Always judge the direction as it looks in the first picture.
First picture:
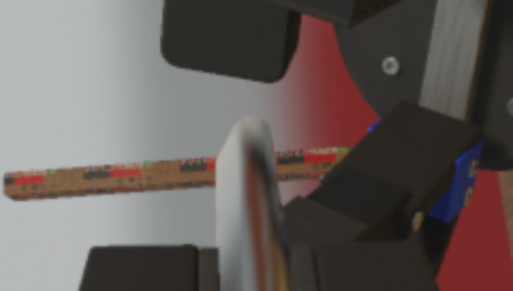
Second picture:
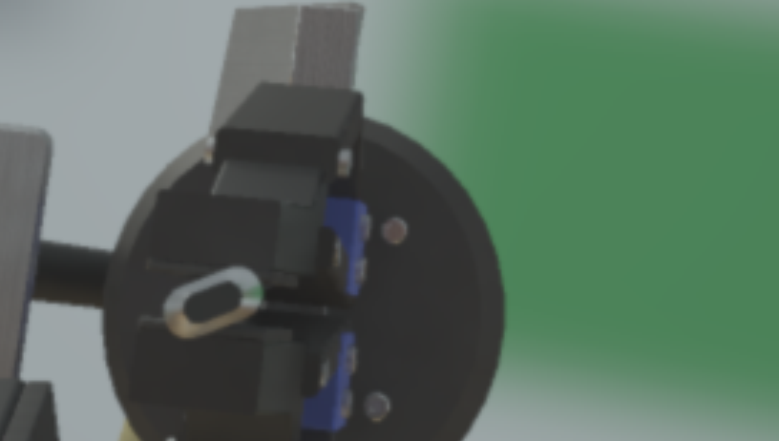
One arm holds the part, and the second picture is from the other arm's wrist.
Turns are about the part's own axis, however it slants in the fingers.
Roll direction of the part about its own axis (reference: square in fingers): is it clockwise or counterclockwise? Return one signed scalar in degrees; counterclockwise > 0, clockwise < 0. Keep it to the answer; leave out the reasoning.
-27

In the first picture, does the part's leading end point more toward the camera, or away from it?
Away
